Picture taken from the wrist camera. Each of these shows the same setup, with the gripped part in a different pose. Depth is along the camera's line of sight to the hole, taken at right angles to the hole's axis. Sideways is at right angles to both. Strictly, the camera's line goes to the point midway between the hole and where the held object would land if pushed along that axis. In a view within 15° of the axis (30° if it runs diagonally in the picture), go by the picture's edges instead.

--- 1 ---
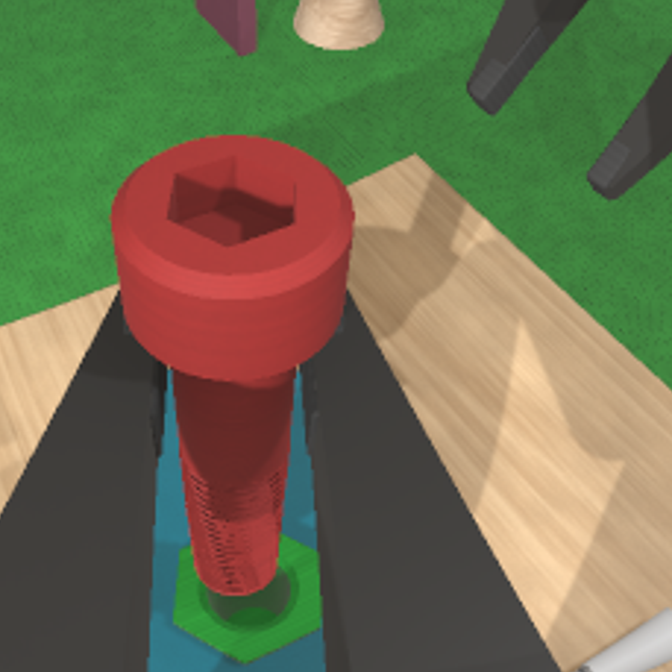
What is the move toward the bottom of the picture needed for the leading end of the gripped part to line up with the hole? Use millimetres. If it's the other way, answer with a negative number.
4.3
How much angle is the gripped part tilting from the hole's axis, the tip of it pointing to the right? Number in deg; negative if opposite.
-2
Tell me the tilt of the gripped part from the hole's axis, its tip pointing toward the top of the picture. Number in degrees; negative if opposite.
-6
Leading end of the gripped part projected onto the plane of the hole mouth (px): [237, 573]

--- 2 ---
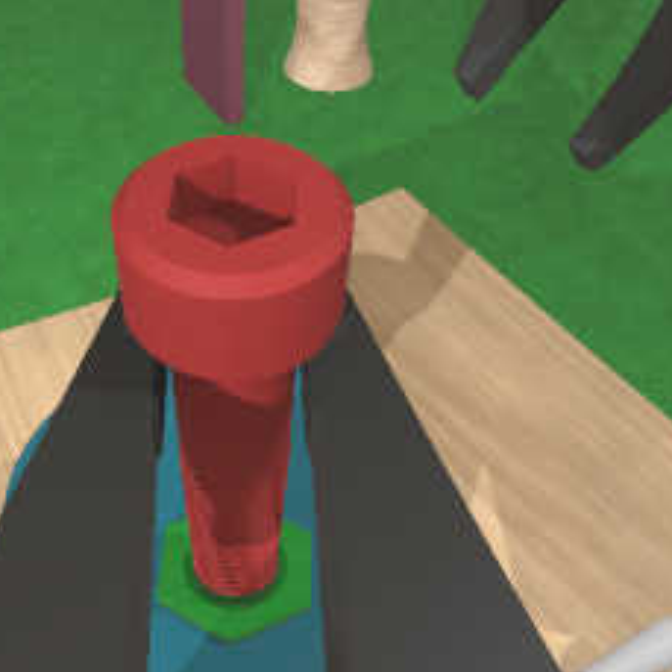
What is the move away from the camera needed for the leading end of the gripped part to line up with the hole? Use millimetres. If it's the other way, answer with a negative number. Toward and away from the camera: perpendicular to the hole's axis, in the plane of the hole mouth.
0.0
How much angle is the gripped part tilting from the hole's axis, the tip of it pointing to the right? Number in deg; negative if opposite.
0
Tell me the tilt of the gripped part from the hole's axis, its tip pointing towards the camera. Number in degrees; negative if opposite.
0
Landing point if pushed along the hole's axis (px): [235, 565]

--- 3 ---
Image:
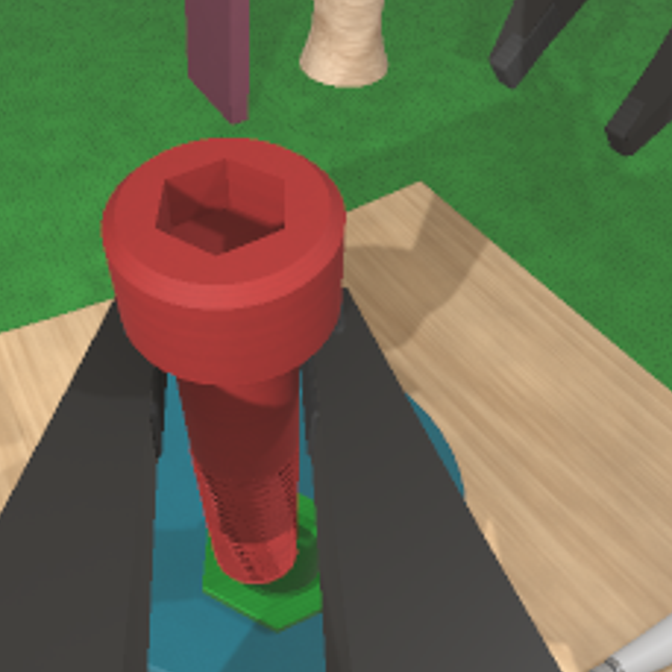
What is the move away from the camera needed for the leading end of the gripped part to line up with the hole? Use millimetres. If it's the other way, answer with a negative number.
-0.2
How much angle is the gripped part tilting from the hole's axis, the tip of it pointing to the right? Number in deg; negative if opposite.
3
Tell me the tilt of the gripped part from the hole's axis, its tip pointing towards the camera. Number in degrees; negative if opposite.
-2
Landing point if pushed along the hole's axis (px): [255, 551]

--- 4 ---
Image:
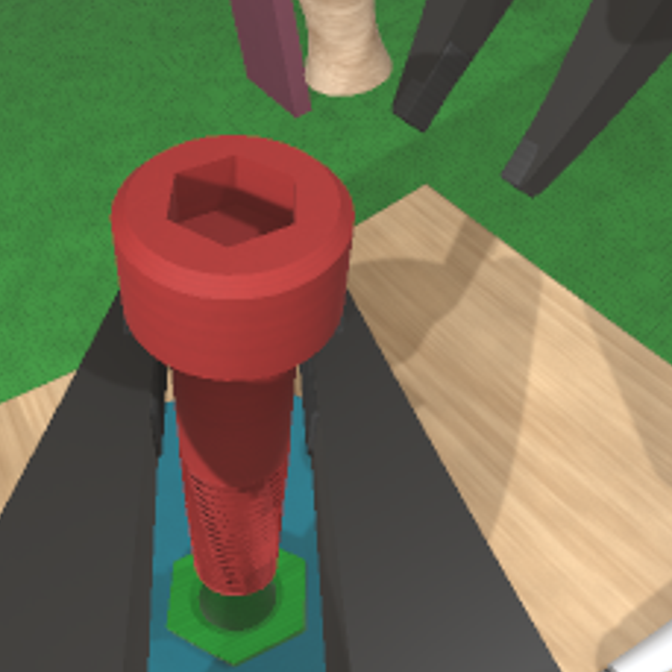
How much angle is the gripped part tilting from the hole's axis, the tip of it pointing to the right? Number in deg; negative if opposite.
-10
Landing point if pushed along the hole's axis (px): [253, 590]

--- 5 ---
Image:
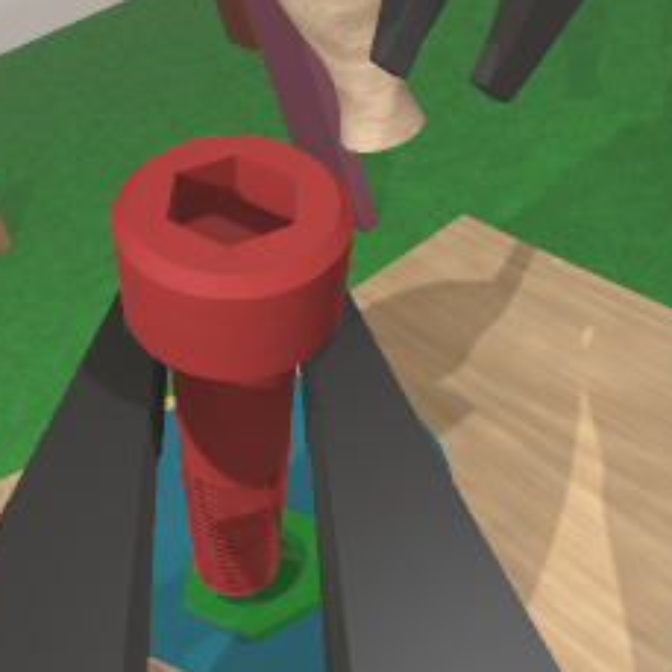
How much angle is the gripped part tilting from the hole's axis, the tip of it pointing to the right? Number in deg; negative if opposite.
-12
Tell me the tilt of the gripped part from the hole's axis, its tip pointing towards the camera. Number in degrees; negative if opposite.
-18
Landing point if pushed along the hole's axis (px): [240, 568]

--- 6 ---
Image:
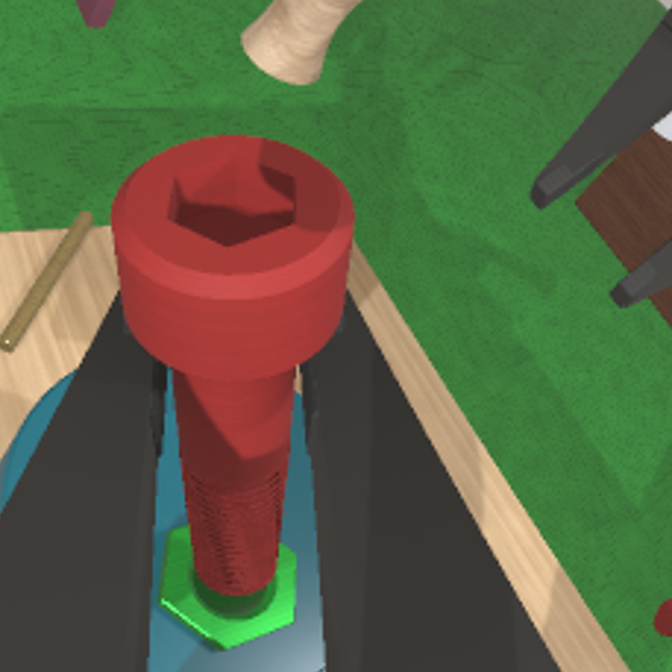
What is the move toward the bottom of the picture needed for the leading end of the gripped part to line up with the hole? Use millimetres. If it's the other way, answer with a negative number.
0.2
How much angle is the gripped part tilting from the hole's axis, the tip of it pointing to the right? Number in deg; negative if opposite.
24
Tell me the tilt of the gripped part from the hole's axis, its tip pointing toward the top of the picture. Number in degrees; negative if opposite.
-6
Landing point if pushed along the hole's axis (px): [211, 574]

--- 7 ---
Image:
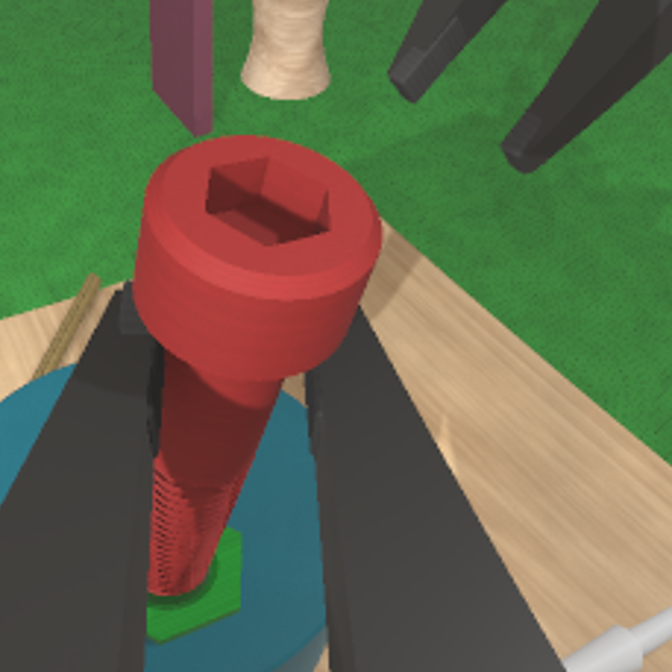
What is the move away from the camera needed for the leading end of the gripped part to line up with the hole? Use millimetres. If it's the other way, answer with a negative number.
0.0
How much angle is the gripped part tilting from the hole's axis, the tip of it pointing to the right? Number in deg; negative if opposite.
-9
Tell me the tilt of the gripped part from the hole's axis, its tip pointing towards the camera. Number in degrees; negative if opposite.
-2
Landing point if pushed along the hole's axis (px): [165, 565]

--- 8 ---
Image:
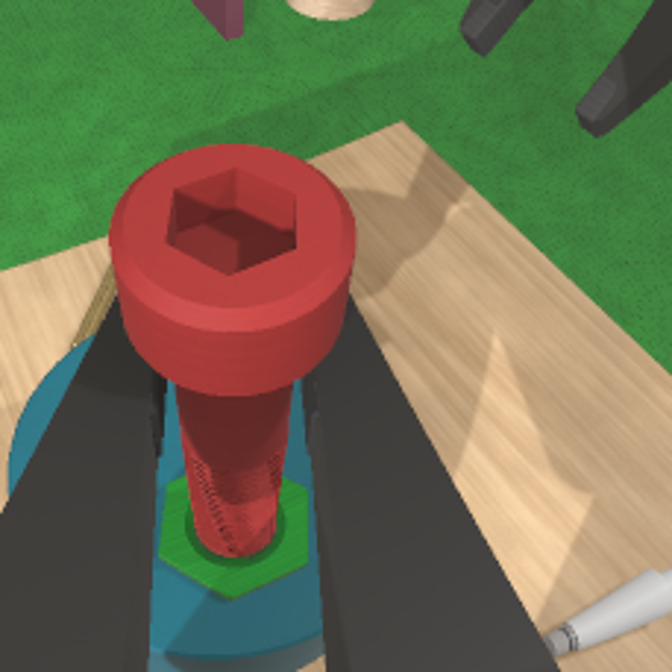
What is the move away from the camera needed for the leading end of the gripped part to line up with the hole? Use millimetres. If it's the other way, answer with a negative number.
0.1
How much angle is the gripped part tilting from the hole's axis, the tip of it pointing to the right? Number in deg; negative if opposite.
0
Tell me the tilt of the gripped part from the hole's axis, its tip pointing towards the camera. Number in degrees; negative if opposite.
0
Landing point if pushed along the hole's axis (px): [235, 523]
